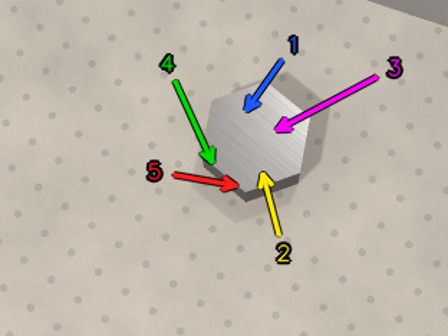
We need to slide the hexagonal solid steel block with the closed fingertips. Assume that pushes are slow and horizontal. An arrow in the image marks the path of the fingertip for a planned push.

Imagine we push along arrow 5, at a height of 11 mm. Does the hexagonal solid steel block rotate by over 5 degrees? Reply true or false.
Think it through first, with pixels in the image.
The push goes from (174, 174) to (235, 185).
In the image, it goes mostly right.
The center of mass is at (255, 142).
The push's line passes below the center of mass.
Pushing right, below the center of mass, turns it counterclockwise.
Answer: true
